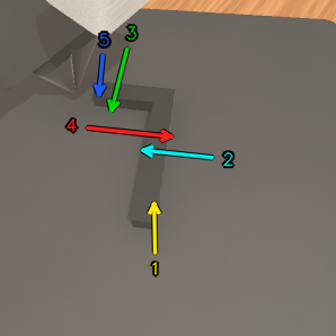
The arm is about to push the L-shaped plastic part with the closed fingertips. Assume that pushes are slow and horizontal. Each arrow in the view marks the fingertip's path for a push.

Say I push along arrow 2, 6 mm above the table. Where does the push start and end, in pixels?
From (212, 157) to (142, 150)

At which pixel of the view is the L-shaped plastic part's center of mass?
(146, 134)

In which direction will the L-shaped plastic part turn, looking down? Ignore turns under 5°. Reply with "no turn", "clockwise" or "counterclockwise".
clockwise
